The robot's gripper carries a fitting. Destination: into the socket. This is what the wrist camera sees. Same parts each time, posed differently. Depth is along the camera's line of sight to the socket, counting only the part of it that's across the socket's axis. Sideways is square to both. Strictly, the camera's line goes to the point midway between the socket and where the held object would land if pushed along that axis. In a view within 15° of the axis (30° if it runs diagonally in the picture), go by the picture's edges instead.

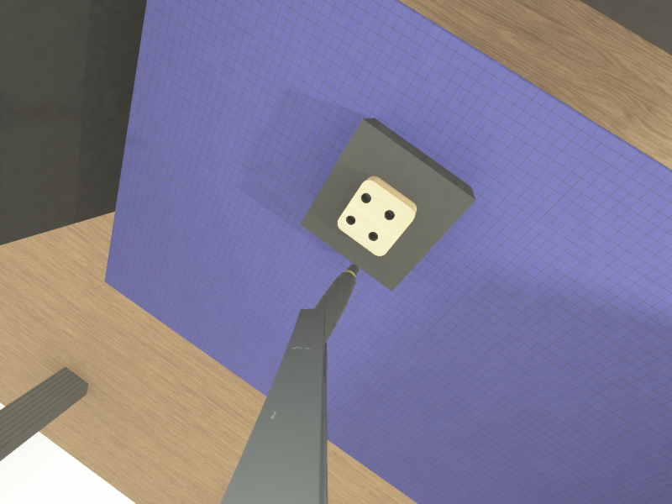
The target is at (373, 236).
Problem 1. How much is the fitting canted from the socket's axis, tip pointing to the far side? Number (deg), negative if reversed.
0.0
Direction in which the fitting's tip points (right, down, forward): [0.31, -0.38, 0.87]

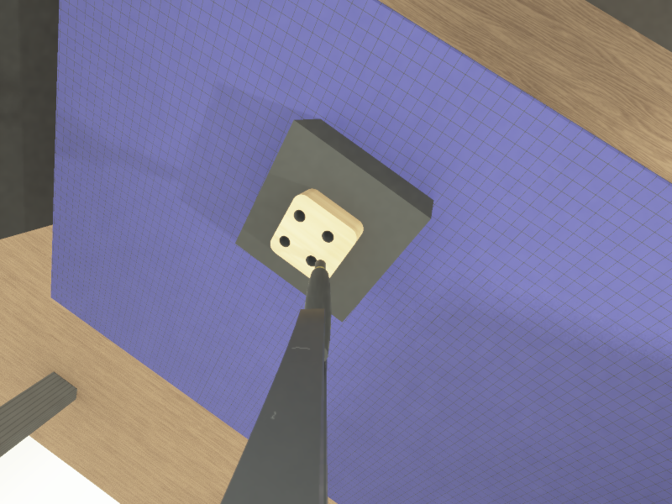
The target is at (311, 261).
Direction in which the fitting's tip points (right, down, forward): [-0.02, -0.43, 0.90]

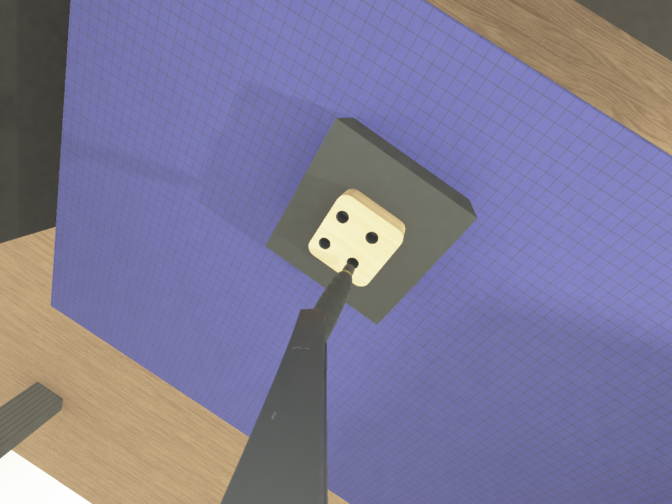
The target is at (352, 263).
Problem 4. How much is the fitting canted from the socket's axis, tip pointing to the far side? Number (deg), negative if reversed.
0.0
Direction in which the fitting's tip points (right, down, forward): [0.27, -0.39, 0.88]

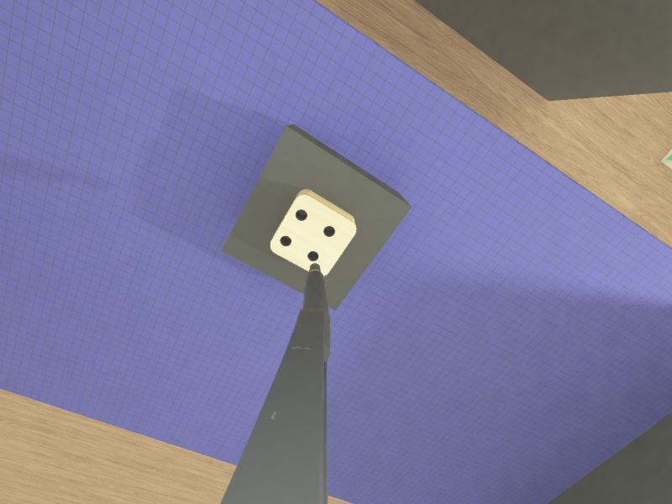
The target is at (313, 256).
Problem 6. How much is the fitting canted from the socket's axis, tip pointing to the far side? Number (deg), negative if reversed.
0.6
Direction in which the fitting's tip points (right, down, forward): [-0.07, -0.39, 0.92]
